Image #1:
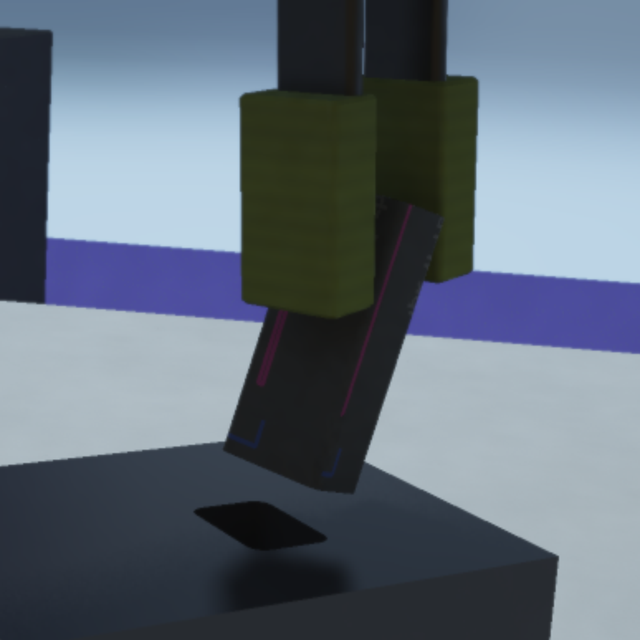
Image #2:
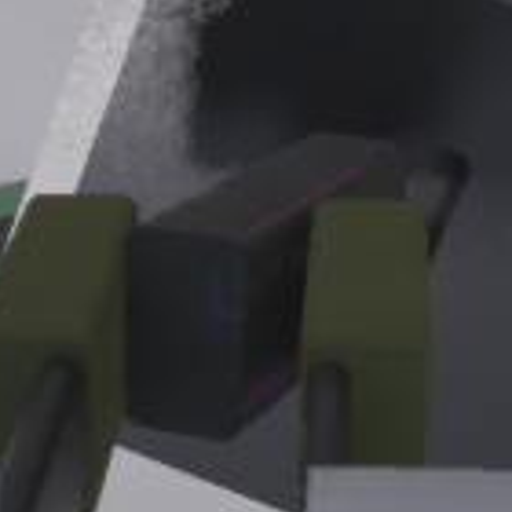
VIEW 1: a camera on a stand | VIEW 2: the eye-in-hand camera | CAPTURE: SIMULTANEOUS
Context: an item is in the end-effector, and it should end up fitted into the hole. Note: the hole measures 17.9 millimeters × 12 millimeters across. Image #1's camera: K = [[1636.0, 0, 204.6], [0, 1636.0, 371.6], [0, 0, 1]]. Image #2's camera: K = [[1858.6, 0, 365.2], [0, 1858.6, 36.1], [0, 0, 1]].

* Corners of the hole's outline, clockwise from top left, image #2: [365, 113], [476, 158], [409, 311], [301, 267]
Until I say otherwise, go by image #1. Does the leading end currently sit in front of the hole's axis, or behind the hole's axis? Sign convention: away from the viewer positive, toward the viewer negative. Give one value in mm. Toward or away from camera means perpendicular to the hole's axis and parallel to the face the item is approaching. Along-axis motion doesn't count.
1.1
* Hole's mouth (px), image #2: [387, 213]
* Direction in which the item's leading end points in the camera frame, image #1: [-0.30, 0.95, 0.09]
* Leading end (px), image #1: [287, 471]
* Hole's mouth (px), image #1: [259, 524]
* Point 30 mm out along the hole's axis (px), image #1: [273, 303]
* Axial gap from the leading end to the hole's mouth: 7.3 mm
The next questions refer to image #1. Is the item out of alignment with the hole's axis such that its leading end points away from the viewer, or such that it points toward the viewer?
Toward
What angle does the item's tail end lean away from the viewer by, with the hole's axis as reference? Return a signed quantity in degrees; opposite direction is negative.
9
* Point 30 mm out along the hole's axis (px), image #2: [363, 339]
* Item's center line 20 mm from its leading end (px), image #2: [272, 273]
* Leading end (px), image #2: [353, 219]
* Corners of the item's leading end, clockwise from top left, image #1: [217, 448], [262, 454], [358, 494], [315, 490]
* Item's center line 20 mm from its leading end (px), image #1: [334, 327]
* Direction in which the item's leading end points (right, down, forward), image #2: [0.35, -0.14, 0.93]
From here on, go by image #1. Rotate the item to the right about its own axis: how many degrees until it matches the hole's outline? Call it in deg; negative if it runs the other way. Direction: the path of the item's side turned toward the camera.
-20
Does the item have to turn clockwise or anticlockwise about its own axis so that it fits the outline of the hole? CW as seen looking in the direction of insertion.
Clockwise
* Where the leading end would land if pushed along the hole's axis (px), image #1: [284, 523]
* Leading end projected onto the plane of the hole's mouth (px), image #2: [359, 193]
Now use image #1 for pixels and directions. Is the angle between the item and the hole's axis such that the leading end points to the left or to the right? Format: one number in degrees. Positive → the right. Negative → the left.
-14
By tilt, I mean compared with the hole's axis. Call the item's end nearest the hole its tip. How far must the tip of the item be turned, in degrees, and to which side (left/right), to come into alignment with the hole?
14 degrees, right
